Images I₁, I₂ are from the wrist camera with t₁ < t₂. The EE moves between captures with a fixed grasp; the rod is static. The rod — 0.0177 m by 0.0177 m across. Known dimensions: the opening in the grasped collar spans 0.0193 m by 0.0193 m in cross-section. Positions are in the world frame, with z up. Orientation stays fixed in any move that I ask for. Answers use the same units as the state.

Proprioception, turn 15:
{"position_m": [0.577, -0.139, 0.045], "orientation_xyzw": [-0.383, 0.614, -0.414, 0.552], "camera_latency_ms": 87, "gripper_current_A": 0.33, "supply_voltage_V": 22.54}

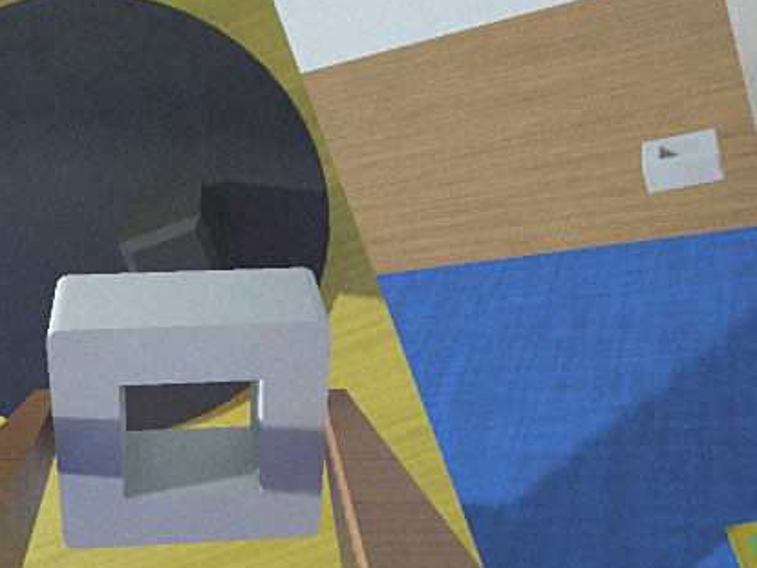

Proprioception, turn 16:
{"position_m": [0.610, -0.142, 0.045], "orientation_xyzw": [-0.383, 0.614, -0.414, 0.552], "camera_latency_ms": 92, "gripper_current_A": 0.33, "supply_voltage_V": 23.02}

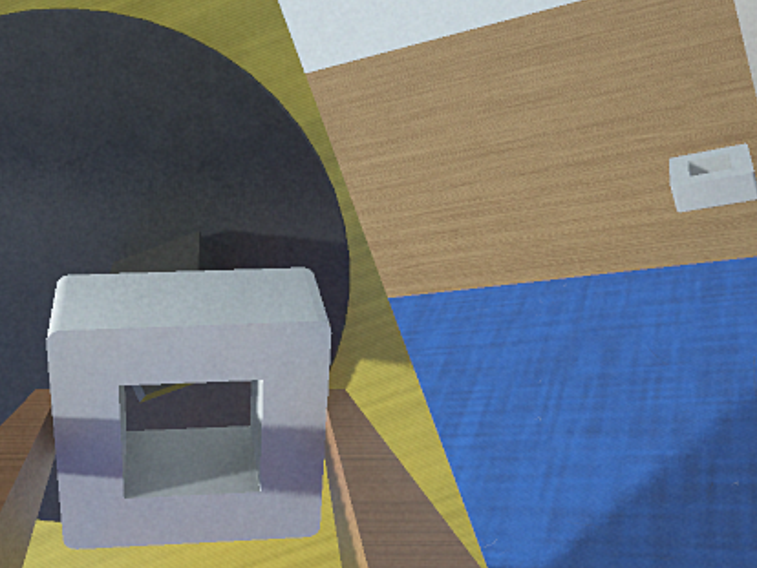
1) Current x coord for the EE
0.610
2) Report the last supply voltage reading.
23.02 V
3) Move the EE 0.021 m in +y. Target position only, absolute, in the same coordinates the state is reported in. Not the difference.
[0.610, -0.121, 0.045]
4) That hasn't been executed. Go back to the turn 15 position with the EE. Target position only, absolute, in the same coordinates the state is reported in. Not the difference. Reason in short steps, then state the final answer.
Now at [0.610, -0.142, 0.045]
Move by [-0.033, 0.003, 0.000]
x: 0.610 - 0.033 = 0.577
y: -0.142 + 0.003 = -0.139
z: 0.045 + 0.000 = 0.045
Answer: [0.577, -0.139, 0.045]
